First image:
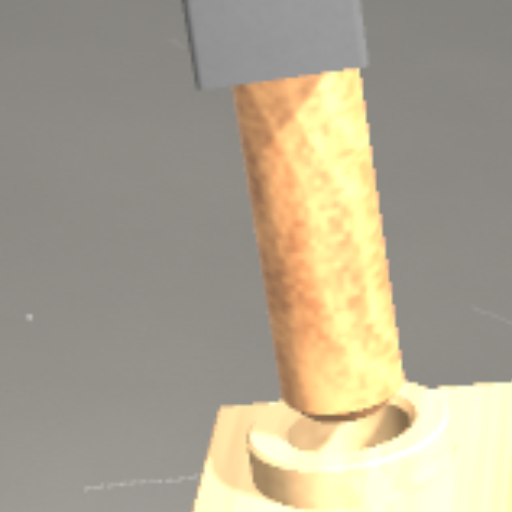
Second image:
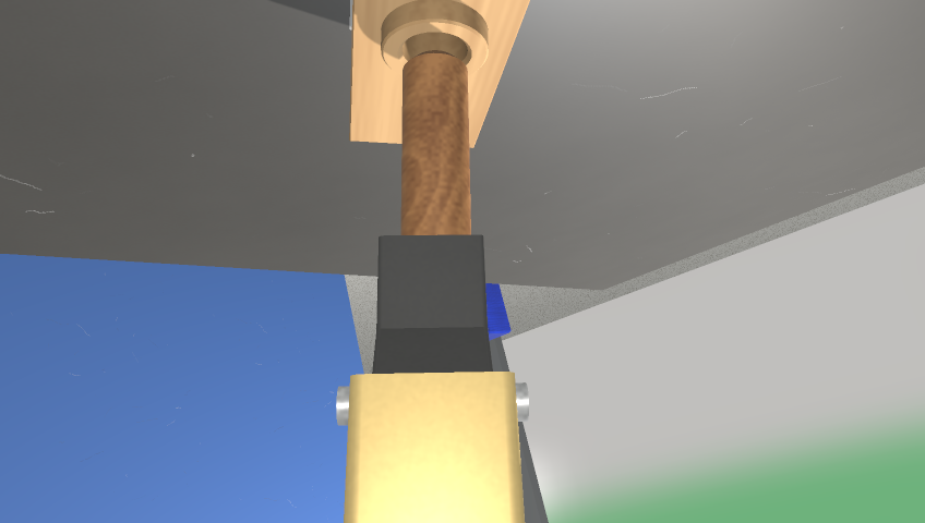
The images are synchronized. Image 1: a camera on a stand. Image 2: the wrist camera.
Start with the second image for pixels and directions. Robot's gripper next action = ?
It's lined up and straight, so guide it straight in.

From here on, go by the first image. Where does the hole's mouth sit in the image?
[347, 421]

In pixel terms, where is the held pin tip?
[345, 404]

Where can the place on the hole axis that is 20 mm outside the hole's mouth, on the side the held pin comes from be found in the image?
[317, 225]

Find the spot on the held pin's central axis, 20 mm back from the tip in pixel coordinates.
[315, 207]

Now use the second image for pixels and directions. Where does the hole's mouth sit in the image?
[434, 54]

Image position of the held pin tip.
[435, 63]

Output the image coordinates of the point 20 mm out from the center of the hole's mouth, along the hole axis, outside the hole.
[435, 155]

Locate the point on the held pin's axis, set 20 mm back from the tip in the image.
[435, 165]

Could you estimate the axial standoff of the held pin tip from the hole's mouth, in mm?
1.8

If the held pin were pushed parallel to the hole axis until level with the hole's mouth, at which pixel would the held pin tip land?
[435, 54]

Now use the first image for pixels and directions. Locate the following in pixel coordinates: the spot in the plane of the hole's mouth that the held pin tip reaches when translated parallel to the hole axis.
[347, 421]
